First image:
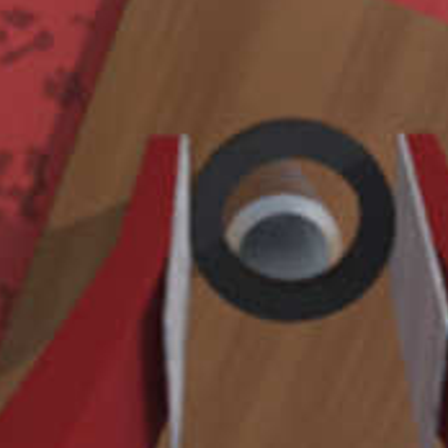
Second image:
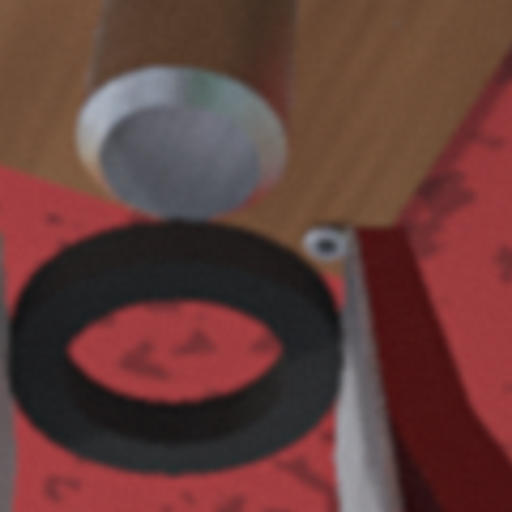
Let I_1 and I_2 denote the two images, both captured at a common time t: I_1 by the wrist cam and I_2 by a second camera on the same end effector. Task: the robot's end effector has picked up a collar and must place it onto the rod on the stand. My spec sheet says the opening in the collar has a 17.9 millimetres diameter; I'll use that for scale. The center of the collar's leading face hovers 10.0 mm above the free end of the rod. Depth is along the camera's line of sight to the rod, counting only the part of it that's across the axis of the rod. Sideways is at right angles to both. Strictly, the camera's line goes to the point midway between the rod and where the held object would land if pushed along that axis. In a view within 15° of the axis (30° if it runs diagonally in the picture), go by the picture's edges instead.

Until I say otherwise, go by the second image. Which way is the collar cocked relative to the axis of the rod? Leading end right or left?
left
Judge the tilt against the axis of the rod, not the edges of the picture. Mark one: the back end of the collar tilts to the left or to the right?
right
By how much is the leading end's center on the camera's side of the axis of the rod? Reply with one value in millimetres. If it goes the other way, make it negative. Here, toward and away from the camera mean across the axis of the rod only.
-9
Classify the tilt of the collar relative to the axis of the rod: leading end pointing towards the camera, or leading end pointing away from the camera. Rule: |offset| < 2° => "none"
none
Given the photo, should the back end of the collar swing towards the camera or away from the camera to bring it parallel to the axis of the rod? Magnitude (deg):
away, 1°
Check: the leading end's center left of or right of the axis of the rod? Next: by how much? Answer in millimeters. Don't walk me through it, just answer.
right, 1 mm
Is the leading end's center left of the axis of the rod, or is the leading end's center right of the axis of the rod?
right
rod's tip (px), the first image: [283, 256]
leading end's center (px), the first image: [290, 215]
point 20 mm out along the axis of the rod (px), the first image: [306, 306]
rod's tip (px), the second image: [179, 163]
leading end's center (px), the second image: [175, 331]
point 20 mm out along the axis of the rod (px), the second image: [152, 352]
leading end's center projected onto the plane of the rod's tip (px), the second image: [187, 241]
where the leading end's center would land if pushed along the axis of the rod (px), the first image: [280, 195]
